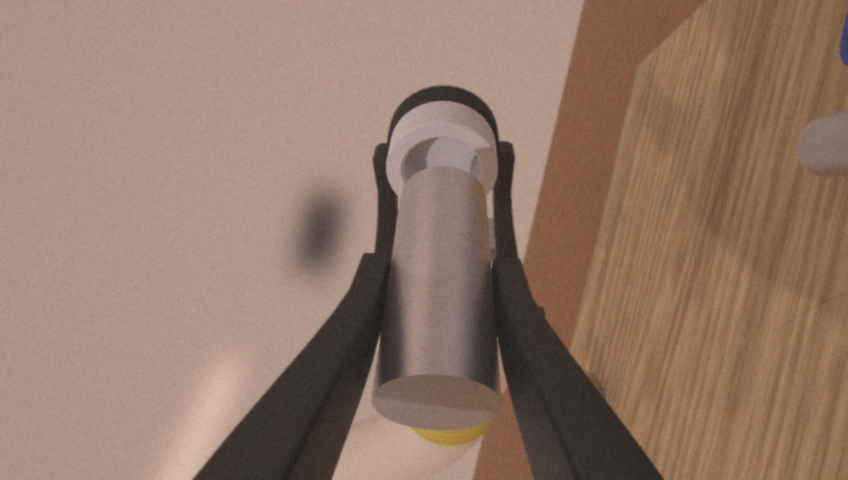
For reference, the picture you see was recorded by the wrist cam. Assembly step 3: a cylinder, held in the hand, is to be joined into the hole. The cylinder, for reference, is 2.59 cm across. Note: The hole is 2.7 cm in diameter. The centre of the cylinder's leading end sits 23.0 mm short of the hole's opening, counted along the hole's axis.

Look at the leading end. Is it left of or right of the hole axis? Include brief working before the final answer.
Leading end at x=443, y=201, hole at x=441, y=172
Gap along the axis ≈ 23.0 mm
Pushed straight in, it lands at x=444, y=158
Its miss has a component of 2.5 px right
Scale that way ≈ 2.9 px/mm
Offset = 2.5 / 2.9 = 0.9 mm
So: right
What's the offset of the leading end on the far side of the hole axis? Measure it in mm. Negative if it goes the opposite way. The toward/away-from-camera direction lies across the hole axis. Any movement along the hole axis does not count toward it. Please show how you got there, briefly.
Leading end at x=443, y=201, hole at x=441, y=172
Gap along the axis ≈ 23.0 mm
Pushed straight in, it lands at x=444, y=158
Its miss has a component of 14.7 px closer to the camera
Scale that way ≈ 2.41 px/mm
Offset = 14.7 / 2.41 = 6.1 mm
So: -6.1
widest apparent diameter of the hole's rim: 77 px
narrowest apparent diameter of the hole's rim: 63 px
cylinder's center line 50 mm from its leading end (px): x=438, y=348
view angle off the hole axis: 36°
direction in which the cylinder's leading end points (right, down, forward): [0.05, -0.72, 0.69]
